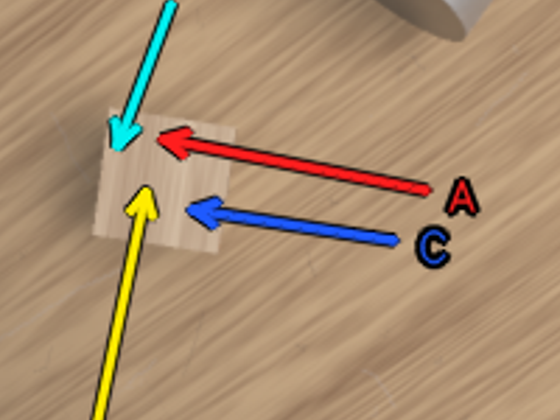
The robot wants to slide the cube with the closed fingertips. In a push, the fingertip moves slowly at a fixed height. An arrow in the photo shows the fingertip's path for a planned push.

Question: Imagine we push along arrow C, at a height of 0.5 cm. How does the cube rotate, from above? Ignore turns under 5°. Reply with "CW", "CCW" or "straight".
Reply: CW
